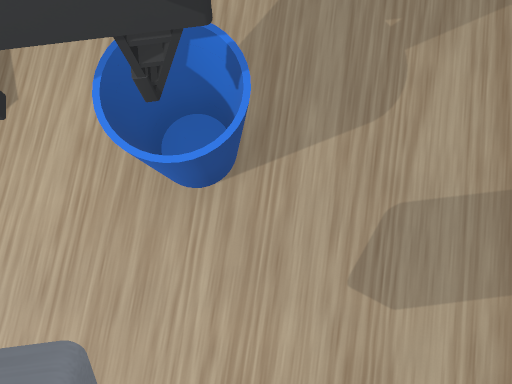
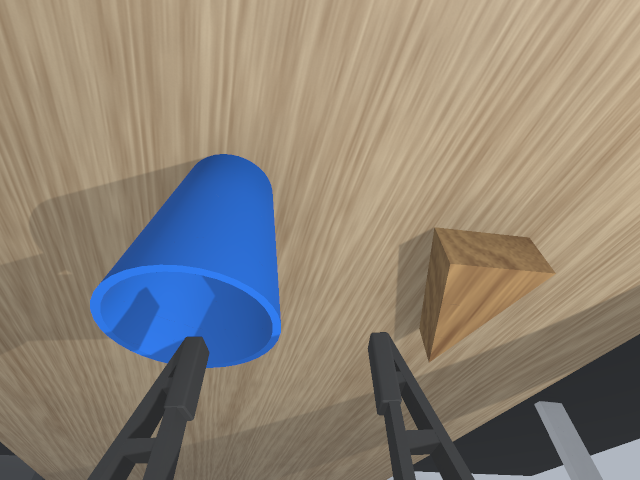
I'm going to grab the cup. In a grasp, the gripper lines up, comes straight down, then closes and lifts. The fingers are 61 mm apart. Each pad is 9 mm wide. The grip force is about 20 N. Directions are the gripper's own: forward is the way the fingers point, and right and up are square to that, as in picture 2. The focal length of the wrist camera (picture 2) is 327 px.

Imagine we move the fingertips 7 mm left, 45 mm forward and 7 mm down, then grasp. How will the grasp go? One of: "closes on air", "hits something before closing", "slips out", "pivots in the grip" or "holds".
holds

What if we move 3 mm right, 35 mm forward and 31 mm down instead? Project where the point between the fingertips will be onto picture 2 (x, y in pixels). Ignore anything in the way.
(301, 312)

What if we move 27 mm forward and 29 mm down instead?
(294, 323)

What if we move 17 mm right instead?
(332, 341)

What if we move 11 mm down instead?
(289, 357)

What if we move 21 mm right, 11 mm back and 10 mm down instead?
(344, 383)

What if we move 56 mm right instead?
(434, 338)
